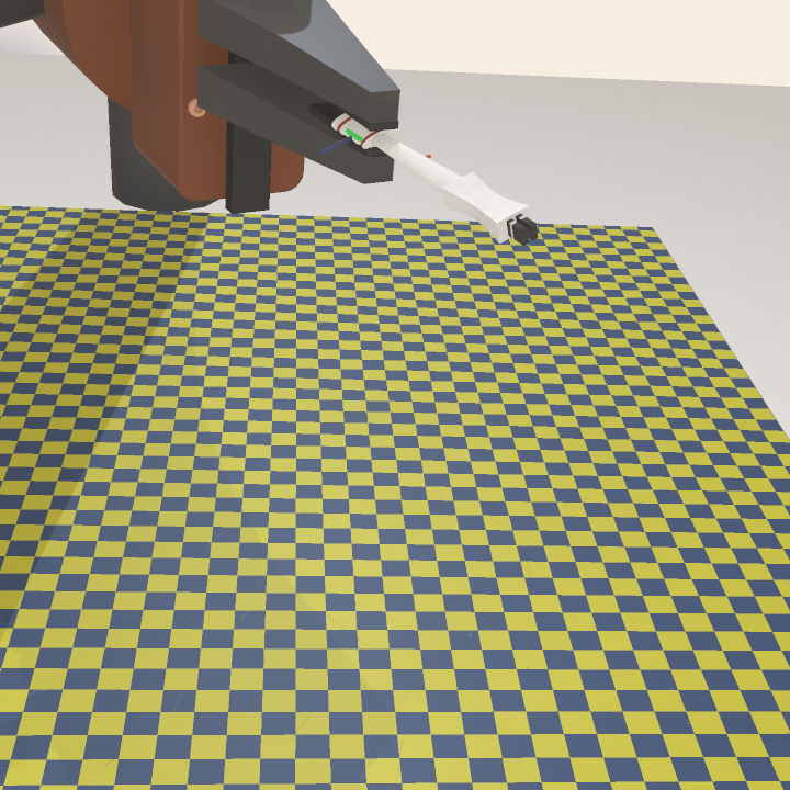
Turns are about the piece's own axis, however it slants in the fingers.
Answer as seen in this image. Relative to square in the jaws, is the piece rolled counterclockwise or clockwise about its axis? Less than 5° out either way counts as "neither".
counterclockwise
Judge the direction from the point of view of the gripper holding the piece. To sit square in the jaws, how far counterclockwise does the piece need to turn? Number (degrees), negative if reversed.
18
